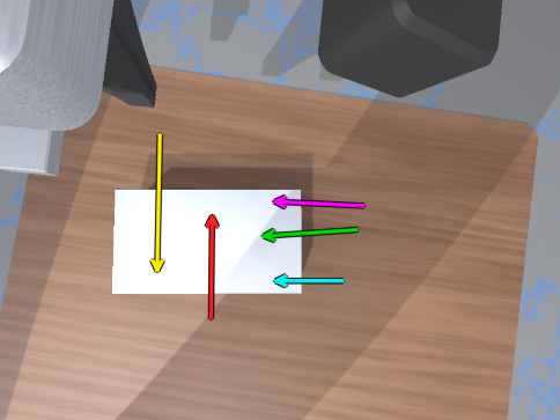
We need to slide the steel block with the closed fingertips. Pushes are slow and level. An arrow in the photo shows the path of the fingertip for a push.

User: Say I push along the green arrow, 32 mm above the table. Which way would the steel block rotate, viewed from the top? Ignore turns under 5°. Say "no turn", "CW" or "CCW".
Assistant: no turn

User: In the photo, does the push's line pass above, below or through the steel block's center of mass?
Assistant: Through it

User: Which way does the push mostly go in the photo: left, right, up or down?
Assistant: left
